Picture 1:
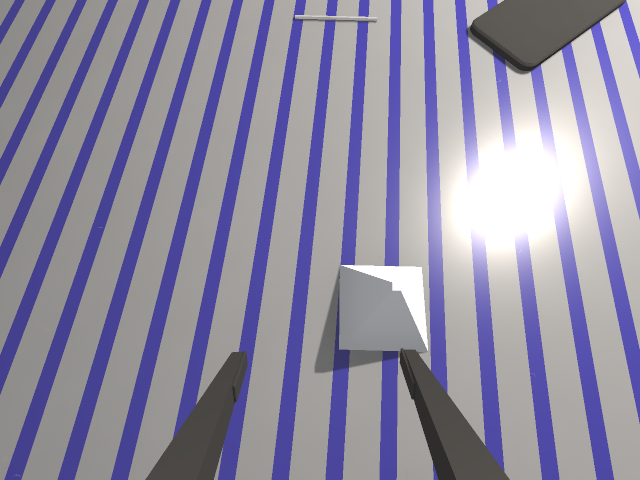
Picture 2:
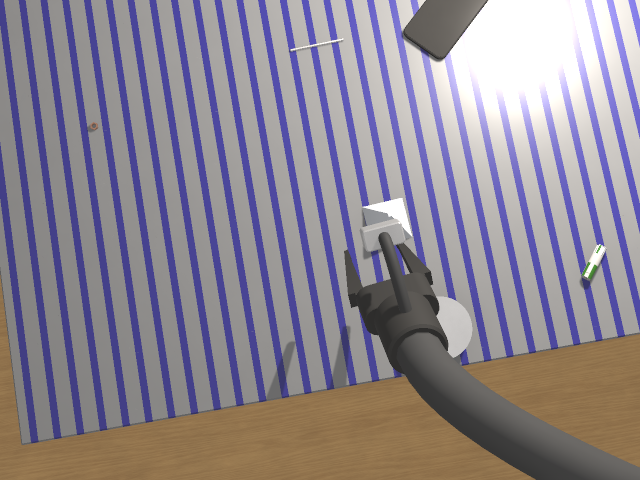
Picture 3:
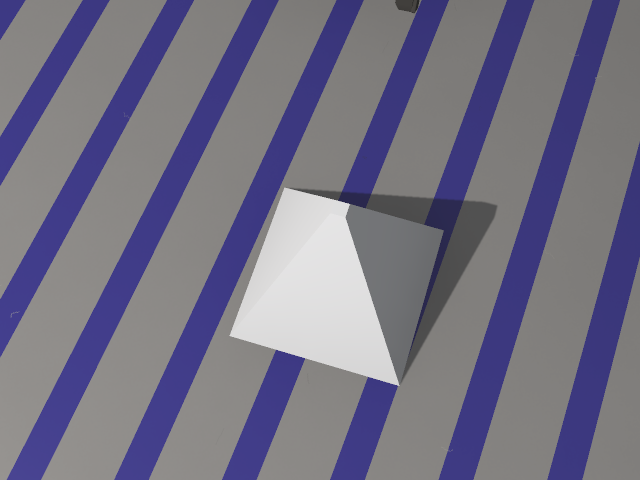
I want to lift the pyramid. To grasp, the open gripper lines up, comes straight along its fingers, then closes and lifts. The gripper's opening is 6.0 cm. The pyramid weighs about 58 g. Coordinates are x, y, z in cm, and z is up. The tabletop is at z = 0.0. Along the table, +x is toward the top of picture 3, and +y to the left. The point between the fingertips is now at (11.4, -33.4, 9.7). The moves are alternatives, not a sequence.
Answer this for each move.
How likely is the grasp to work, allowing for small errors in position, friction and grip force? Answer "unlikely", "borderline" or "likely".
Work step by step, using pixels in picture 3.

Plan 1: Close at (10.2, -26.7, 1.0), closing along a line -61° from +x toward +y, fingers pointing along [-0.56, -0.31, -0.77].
Open fingertips: (201, 267) and (361, 188)
Their height above the table: 1.0 cm
Way in: clear.
The fingers overlap it by 1.0 cm from their tips.
They meet a corner or a slope.
That's too steep for friction to hold.
Answer: unlikely

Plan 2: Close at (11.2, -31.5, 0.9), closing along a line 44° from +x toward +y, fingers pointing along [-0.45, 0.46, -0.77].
Open fingertips: (364, 147) and (494, 260)
Their height above the table: 0.9 cm
Way in: clear.
Between the pads: nothing. They close 0.4 cm short of it.
Answer: unlikely
